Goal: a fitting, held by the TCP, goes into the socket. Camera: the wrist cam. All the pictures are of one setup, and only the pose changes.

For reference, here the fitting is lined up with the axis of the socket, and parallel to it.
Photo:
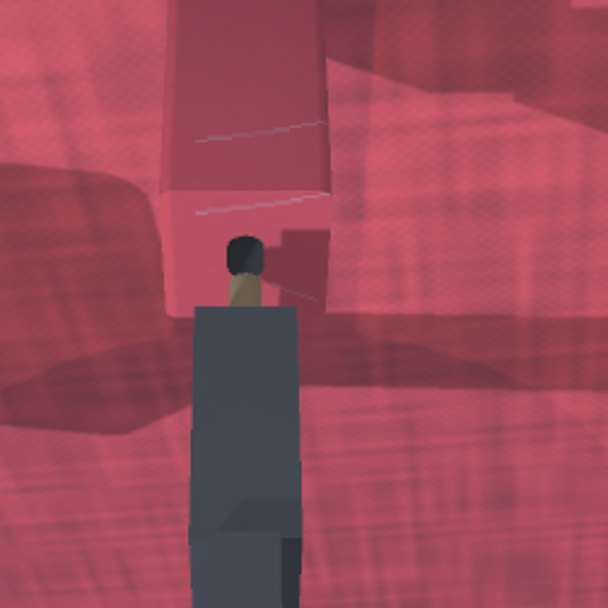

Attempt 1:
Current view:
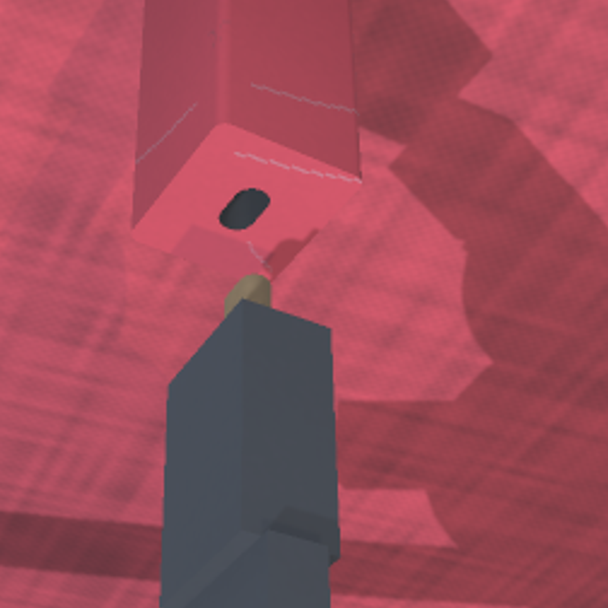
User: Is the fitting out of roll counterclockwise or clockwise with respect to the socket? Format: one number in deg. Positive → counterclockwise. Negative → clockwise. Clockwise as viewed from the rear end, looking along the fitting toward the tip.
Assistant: 2
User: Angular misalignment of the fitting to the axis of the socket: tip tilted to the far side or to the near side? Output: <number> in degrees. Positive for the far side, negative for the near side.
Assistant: 0
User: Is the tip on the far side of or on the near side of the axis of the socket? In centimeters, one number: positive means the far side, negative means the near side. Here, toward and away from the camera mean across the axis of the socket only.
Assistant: 0.18
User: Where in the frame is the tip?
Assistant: (247, 291)
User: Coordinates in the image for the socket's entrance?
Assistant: (244, 209)
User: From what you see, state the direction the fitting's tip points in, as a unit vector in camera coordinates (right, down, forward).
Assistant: [0.00, -0.79, 0.62]

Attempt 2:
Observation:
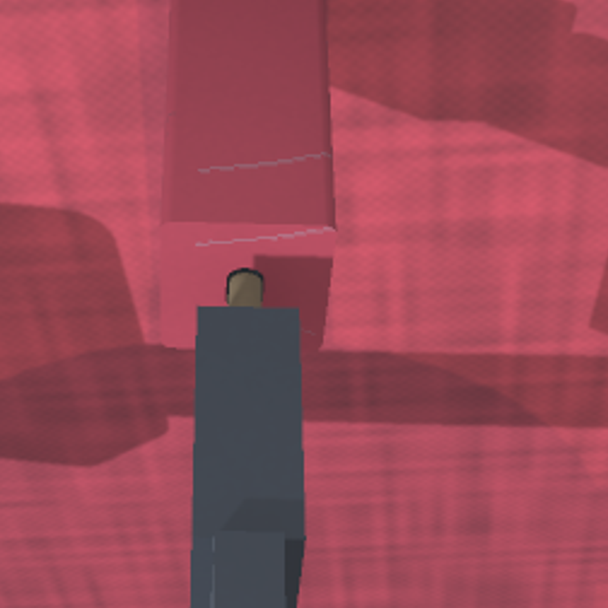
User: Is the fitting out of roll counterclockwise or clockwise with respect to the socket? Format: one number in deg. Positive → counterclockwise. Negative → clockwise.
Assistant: 0
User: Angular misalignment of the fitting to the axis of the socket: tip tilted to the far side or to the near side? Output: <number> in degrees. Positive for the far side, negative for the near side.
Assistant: 0
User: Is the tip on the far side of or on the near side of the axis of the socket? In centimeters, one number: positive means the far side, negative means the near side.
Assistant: 0.01
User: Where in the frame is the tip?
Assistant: (244, 291)
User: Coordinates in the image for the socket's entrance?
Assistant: (244, 289)
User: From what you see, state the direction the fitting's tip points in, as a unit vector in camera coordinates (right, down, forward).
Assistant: [0.00, -0.79, 0.62]

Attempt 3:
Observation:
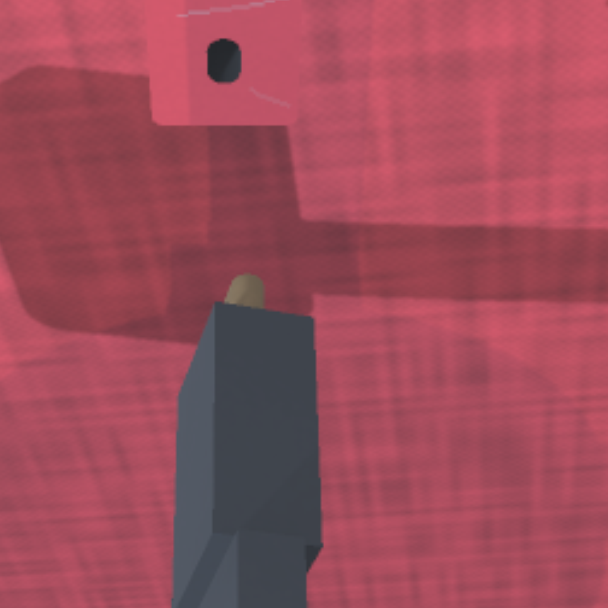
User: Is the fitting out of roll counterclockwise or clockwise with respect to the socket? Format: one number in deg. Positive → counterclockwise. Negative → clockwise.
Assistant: -15
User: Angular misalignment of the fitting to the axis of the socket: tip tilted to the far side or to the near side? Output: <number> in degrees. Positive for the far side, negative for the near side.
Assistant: 0
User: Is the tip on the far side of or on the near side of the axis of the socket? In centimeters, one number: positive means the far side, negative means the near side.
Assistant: 0.11
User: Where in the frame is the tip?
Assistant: (243, 292)
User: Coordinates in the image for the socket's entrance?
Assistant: (223, 61)
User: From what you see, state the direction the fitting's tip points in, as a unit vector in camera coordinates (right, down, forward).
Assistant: [0.00, -0.79, 0.62]

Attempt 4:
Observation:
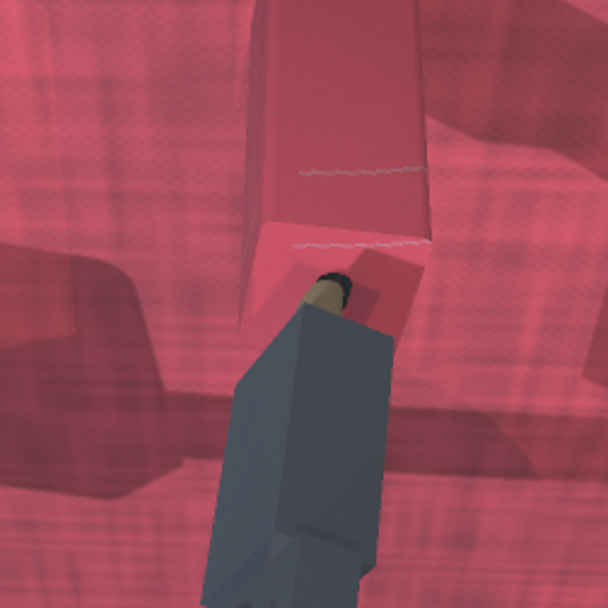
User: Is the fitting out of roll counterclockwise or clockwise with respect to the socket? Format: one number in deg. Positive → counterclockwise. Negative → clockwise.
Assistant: -17
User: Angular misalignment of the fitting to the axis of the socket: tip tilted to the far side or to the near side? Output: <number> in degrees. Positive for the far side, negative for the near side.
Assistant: 1
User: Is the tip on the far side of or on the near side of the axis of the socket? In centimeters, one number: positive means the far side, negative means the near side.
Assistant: -0.16
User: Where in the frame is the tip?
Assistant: (320, 297)
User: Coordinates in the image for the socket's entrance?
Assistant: (331, 293)
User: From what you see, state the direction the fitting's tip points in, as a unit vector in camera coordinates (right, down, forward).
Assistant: [0.12, -0.78, 0.62]

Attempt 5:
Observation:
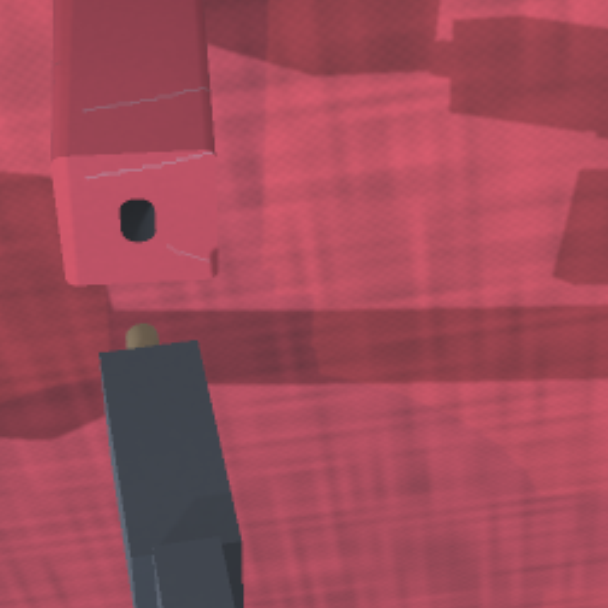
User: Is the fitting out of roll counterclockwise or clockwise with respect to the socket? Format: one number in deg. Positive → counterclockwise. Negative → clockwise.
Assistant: 0
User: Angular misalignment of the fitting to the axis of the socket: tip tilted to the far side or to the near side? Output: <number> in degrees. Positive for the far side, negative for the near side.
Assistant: 6
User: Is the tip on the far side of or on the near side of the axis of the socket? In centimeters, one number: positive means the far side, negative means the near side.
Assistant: 0.33
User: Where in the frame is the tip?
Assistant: (142, 344)
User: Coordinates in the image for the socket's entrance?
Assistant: (137, 220)
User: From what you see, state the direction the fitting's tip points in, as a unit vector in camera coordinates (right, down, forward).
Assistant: [-0.17, -0.69, 0.70]

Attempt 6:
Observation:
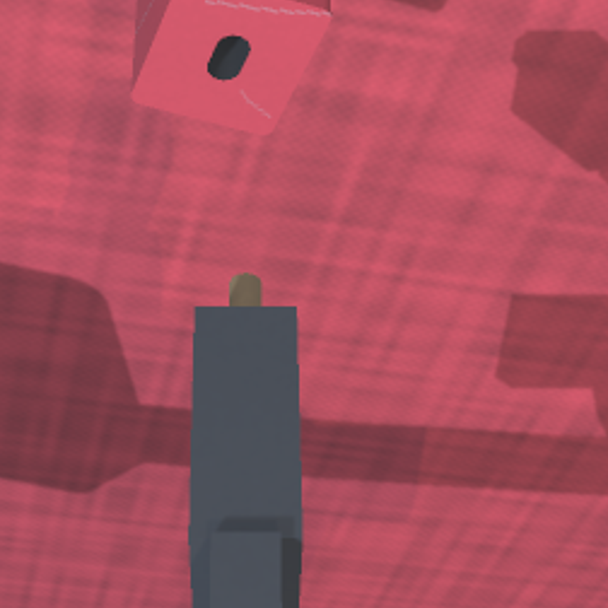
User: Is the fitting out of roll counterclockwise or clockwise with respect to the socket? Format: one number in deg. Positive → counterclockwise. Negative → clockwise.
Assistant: 20
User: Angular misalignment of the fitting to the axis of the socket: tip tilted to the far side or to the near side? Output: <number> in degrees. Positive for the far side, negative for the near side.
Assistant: 0
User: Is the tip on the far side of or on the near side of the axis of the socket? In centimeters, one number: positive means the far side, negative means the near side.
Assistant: 0.38
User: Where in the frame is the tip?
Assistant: (245, 291)
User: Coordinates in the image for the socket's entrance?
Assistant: (228, 58)
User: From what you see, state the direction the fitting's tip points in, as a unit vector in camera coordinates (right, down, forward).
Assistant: [0.00, -0.79, 0.62]

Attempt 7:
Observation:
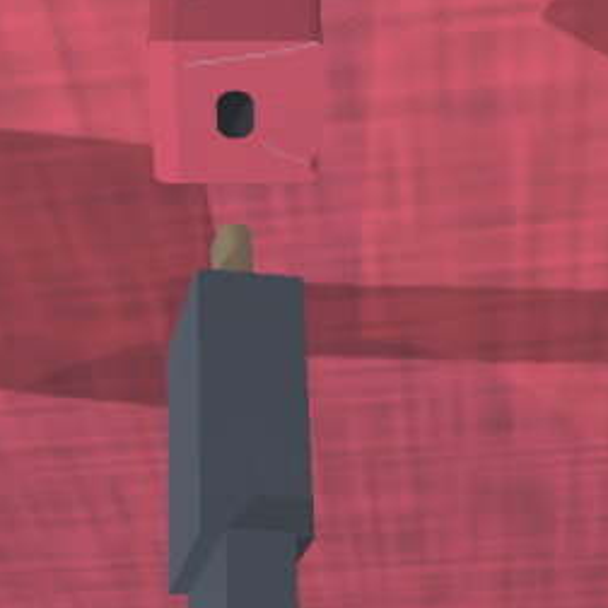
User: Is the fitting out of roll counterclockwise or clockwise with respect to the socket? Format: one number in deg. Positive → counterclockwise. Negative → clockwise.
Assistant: -12
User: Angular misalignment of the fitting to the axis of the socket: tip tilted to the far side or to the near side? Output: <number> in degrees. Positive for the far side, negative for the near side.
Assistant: -10
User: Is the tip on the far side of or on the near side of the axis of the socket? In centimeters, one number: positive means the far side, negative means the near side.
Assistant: 0.12
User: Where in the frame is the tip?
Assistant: (231, 239)
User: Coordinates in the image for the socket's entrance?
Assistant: (235, 115)
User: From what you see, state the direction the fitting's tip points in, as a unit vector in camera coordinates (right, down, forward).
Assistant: [-0.02, -0.88, 0.48]
